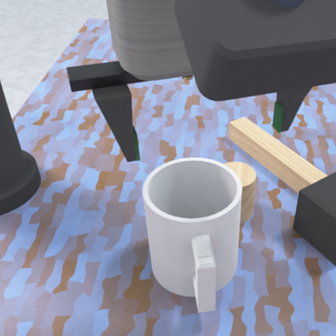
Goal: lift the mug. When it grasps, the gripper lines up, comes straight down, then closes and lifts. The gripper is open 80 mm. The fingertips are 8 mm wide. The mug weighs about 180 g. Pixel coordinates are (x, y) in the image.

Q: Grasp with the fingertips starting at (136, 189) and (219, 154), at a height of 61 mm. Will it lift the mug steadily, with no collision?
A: No.
